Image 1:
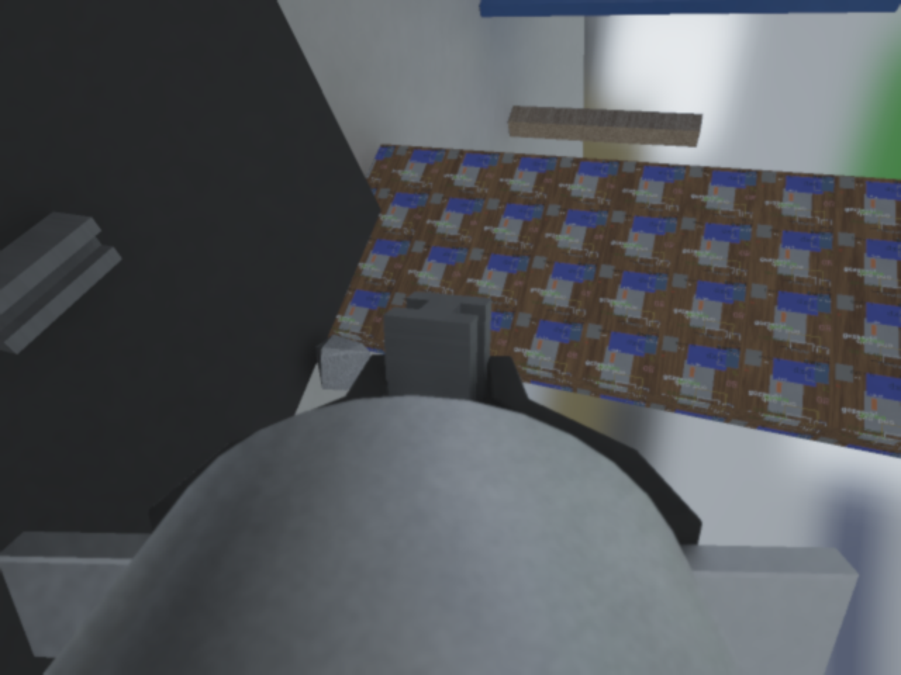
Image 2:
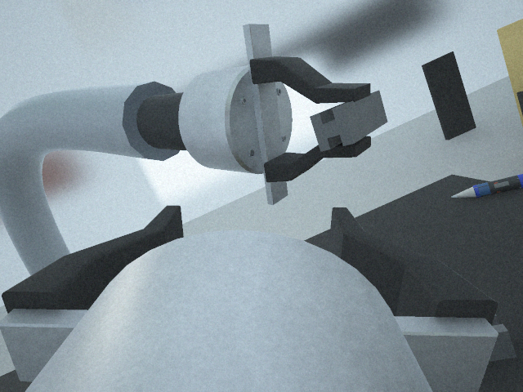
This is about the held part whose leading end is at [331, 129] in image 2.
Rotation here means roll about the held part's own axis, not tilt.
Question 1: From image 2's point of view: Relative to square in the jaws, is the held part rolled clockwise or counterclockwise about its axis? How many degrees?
counterclockwise, 15 degrees
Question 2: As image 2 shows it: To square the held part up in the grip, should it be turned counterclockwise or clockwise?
clockwise
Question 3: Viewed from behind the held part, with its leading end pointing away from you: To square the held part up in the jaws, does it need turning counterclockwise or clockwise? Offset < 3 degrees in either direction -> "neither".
counterclockwise
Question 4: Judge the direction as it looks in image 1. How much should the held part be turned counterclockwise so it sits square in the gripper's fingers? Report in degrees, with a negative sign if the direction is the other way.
15
